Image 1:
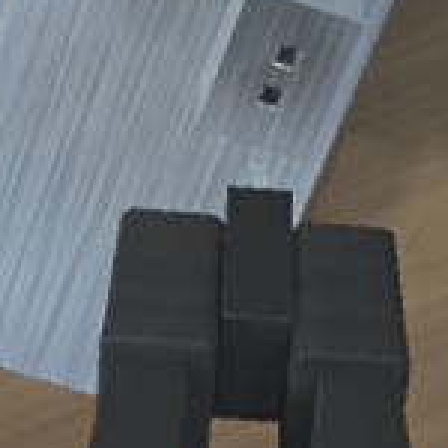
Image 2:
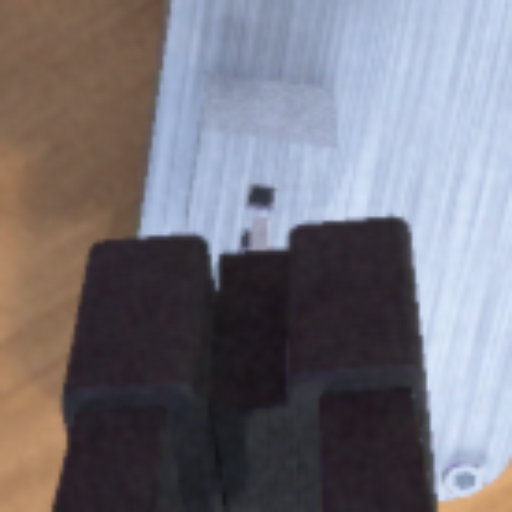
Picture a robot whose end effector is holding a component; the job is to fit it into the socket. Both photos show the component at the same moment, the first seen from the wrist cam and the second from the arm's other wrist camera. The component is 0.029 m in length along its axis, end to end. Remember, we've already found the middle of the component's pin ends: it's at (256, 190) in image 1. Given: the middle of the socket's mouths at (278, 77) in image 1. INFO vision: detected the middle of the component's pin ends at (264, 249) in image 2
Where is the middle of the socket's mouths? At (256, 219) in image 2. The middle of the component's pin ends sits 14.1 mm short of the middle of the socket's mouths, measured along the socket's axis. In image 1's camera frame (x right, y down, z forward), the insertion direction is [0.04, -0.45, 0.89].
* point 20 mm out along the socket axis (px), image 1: (278, 173)
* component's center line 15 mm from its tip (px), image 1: (254, 276)
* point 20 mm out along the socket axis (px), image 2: (251, 344)
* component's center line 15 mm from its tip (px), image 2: (262, 353)
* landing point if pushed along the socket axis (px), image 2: (267, 167)
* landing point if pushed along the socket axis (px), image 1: (258, 122)

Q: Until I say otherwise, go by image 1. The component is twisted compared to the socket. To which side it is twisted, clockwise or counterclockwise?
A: Counterclockwise

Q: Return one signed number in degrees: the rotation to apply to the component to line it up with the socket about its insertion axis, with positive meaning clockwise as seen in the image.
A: 14.8

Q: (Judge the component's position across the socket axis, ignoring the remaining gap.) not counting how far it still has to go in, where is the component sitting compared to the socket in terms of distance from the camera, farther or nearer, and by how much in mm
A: farther, 5.6 mm

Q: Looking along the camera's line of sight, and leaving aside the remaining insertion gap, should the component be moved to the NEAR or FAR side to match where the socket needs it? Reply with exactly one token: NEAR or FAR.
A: NEAR

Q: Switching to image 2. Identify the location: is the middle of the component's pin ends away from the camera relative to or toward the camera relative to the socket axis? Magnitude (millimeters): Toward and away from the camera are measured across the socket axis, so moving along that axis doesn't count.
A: toward, 5.9 mm

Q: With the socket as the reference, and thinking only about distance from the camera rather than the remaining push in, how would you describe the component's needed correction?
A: Further from the camera
